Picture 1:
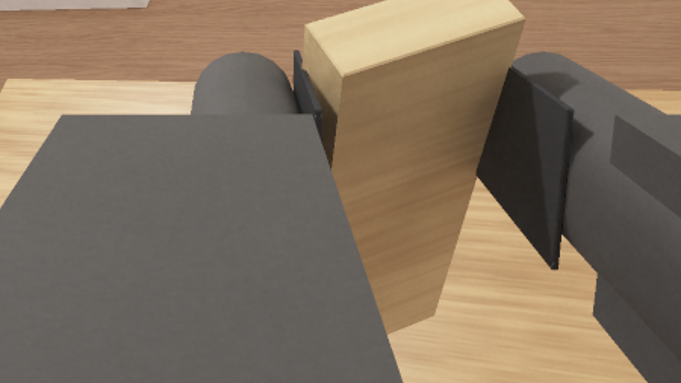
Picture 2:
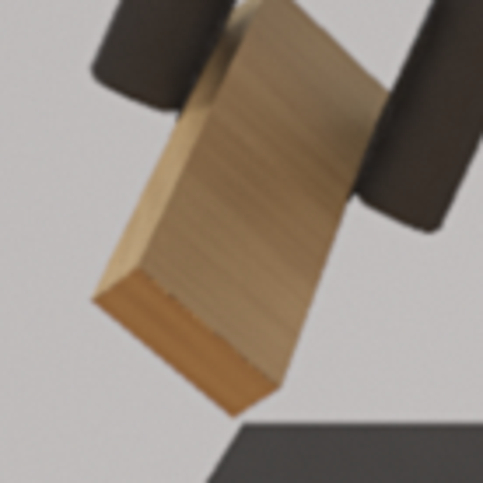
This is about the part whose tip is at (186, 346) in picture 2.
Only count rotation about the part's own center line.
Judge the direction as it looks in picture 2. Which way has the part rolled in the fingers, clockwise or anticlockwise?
Clockwise
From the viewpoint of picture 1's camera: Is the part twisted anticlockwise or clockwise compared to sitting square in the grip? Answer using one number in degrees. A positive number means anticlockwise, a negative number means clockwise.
+23
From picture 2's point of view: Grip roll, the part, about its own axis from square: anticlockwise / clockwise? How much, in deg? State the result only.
Clockwise, 23°
